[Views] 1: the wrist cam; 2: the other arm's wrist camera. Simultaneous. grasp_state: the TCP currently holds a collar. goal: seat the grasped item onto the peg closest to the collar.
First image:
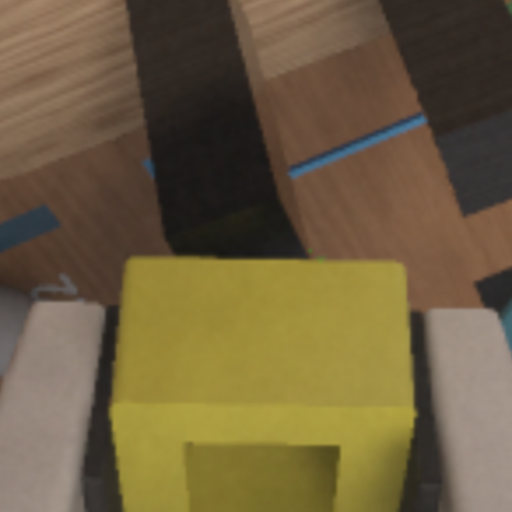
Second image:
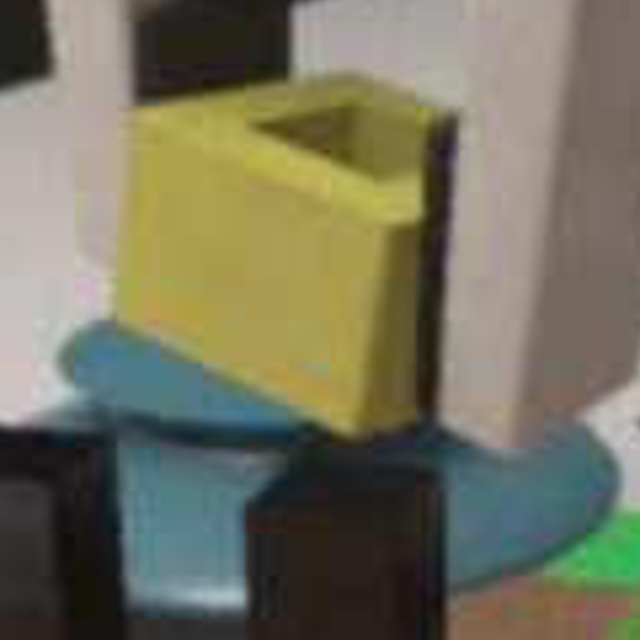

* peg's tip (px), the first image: (242, 256)
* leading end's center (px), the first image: (263, 342)
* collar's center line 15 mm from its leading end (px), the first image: (262, 442)
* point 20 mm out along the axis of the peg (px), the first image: (267, 370)
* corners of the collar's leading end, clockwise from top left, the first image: (123, 255), (406, 259), (385, 417), (139, 413)
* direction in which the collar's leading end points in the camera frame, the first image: [0.00, -0.72, 0.69]
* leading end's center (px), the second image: (338, 342)
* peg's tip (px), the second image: (344, 488)
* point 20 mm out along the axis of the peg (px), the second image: (338, 298)
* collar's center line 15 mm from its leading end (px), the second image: (360, 199)
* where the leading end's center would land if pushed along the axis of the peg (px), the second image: (343, 487)
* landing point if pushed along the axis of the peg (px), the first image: (244, 256)

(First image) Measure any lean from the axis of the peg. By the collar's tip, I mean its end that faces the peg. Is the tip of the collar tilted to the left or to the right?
The tip is tilted to the right.

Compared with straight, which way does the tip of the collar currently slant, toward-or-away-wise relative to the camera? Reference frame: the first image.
Toward the camera

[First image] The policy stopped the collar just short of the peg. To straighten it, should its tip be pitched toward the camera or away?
Its tip should be pitched away from the camera.

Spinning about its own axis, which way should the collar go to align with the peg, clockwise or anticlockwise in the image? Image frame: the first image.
It should go anticlockwise.

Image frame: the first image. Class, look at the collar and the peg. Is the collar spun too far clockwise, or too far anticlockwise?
clockwise

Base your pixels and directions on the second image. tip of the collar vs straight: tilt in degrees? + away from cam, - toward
+4°

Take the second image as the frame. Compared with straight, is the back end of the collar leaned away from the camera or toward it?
Toward the camera

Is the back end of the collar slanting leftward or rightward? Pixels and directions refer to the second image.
It slants rightward.
